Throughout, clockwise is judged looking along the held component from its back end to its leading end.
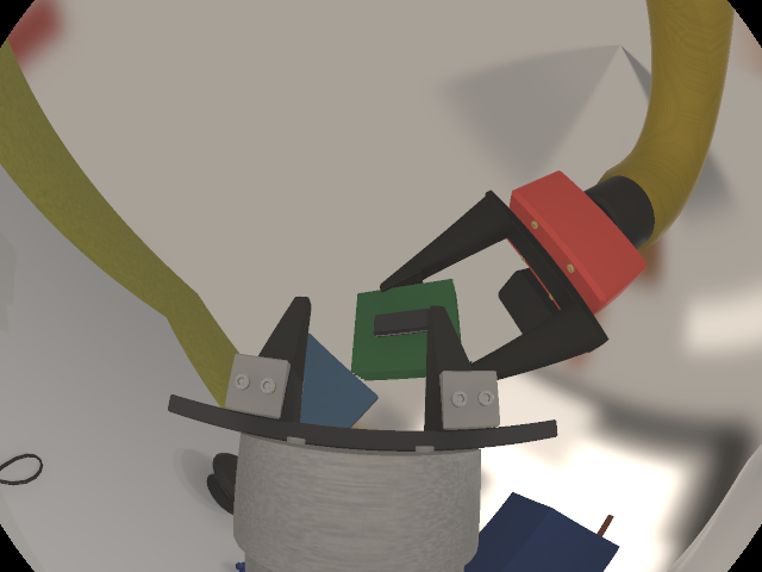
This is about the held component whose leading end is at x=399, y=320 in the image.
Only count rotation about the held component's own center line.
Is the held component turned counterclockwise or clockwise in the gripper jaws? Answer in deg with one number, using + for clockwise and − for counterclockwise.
-23

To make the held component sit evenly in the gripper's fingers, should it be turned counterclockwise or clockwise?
Clockwise
